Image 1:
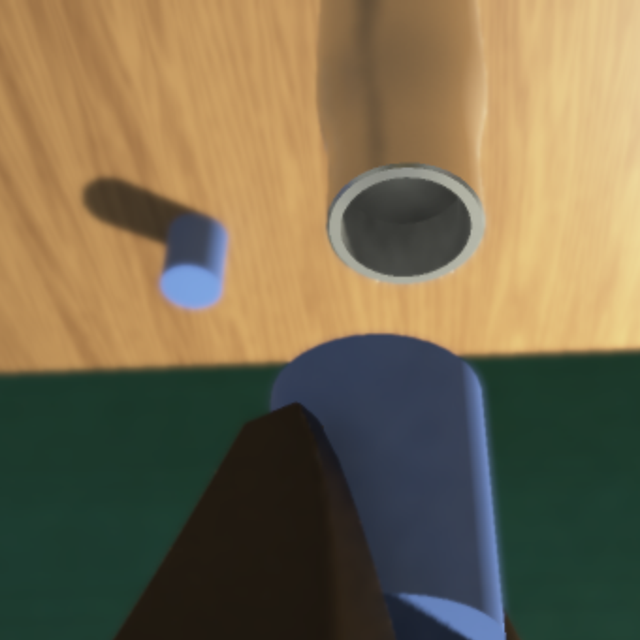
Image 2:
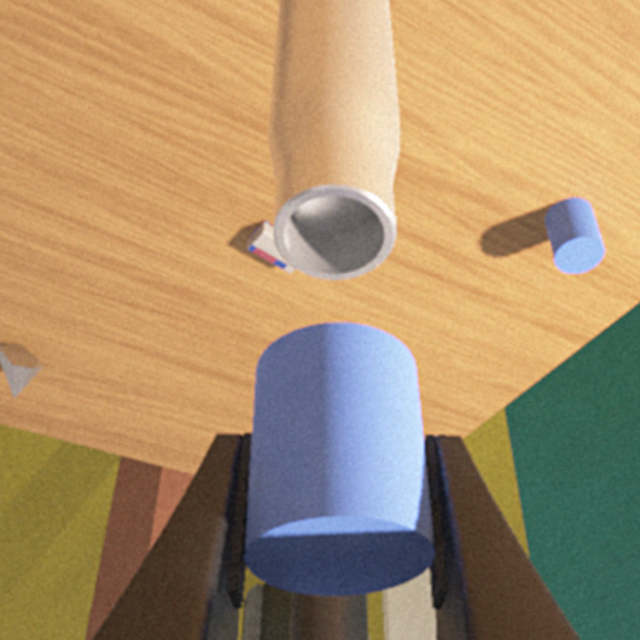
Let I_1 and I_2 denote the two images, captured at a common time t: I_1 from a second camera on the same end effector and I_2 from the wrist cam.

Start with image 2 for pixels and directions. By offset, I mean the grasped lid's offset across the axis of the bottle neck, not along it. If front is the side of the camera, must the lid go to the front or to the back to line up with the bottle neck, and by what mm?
To the front, 5 mm.
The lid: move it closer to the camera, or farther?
Closer
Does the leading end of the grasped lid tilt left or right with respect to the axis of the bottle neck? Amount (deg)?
left, 1°
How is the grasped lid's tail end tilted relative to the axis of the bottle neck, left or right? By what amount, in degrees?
right, 1°
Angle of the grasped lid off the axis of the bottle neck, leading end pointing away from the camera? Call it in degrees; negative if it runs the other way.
0
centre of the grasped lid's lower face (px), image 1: (376, 400)
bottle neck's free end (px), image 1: (405, 229)
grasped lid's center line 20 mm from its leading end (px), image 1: (379, 548)
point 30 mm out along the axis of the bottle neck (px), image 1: (411, 409)
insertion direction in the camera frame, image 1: [-0.01, -0.82, 0.57]
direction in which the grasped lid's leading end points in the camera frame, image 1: [-0.02, -0.83, 0.56]
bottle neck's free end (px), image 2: (334, 237)
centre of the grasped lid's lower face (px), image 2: (335, 375)
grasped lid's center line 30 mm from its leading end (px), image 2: (339, 550)
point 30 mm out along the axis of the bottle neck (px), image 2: (334, 372)
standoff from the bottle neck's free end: 27 mm
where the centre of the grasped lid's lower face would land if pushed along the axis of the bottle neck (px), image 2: (335, 258)
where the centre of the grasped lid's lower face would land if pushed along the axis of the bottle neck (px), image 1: (375, 245)
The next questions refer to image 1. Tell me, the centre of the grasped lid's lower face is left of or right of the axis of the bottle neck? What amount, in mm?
left, 4 mm
